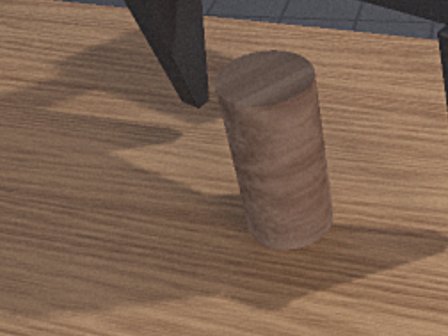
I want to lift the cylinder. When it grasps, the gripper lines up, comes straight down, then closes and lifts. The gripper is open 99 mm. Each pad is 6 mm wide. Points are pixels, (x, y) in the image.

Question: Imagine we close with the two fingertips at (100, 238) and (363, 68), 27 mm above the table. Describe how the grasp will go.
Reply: It's held firmly, and lifts cleanly.
